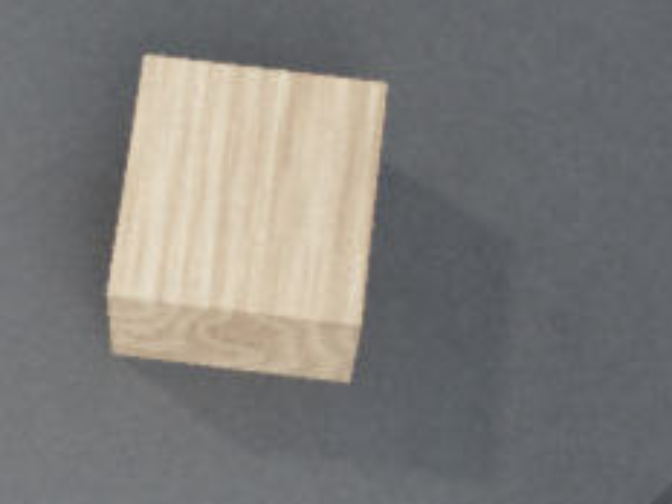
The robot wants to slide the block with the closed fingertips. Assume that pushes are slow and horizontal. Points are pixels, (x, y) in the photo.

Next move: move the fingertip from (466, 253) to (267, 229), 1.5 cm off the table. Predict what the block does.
It slides along with almost no turn.
